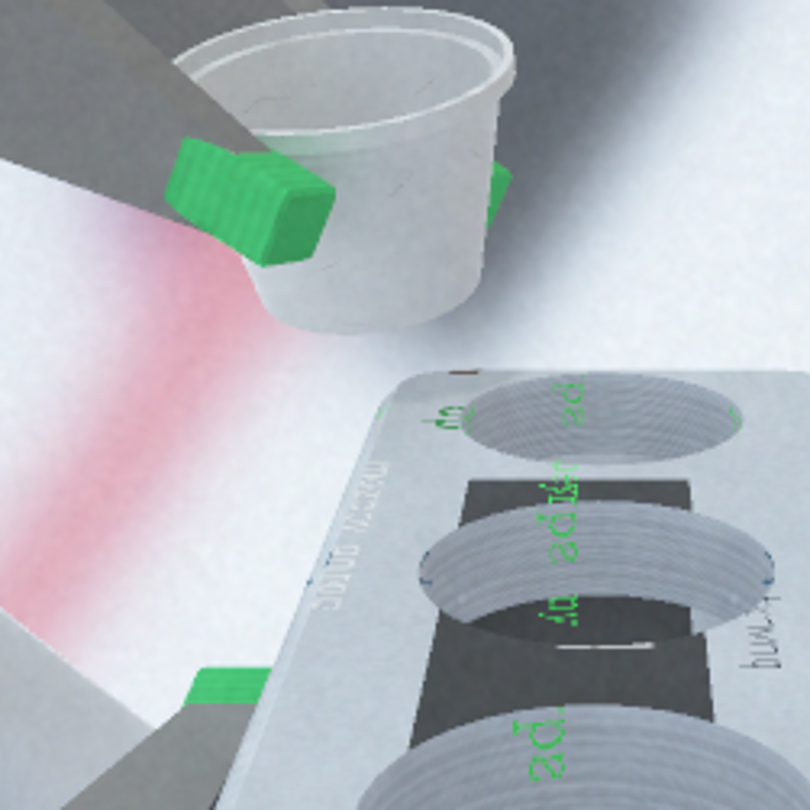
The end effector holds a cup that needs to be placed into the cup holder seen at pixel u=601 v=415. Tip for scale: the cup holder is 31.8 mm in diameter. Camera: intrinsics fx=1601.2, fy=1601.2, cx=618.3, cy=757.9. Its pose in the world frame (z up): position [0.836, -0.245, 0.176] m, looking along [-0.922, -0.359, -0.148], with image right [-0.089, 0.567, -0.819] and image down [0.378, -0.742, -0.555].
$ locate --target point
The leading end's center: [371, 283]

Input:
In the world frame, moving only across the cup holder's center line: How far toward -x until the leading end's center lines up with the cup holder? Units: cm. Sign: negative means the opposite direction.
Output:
-1.7

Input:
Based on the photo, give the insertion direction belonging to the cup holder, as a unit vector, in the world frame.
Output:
[-0.14, -0.82, -0.55]

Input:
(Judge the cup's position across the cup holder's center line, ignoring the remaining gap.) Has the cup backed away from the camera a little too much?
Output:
Yes

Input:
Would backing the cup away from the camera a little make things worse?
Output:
Yes

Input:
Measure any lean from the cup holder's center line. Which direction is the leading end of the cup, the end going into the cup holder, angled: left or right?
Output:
right

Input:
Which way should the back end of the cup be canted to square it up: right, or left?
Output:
It should be canted right.

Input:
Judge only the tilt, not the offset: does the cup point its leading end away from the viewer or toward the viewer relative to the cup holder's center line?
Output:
away

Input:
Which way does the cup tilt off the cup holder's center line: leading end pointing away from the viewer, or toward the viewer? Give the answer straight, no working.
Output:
away

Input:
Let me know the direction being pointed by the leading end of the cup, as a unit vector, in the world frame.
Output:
[-0.34, -0.76, -0.56]

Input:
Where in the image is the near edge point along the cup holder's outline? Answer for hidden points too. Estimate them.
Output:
[613, 465]

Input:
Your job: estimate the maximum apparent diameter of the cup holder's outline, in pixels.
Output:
284

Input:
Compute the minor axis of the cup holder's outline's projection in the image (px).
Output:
92

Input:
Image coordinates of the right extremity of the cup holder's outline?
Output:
[742, 412]

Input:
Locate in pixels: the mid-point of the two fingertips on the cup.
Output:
[404, 215]

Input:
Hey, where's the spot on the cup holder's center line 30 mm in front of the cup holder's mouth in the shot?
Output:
[599, 130]

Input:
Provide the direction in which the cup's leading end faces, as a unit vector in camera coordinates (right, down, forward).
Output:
[0.06, 0.74, 0.67]

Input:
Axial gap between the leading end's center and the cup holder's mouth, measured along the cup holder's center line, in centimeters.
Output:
1.0 cm

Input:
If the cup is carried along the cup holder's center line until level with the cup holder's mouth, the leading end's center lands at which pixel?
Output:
[378, 362]

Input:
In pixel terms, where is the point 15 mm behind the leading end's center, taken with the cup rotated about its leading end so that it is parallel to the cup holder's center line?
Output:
[361, 150]
